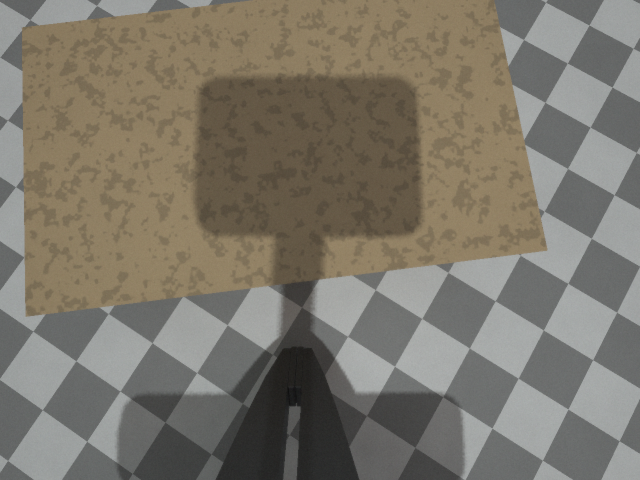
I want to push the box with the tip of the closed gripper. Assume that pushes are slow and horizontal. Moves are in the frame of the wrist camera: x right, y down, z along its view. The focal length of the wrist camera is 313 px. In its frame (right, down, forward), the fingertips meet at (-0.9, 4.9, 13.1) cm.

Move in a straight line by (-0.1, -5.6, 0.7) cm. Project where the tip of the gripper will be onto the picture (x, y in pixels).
(297, 223)

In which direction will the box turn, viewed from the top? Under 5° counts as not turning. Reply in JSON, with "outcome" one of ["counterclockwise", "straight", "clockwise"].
{"outcome": "straight"}

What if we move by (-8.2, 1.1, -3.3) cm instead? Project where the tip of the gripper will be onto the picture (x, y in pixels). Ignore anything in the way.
(28, 429)

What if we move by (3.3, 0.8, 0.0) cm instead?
(376, 375)

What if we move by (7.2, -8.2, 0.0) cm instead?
(468, 161)

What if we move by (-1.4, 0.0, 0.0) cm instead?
(264, 355)
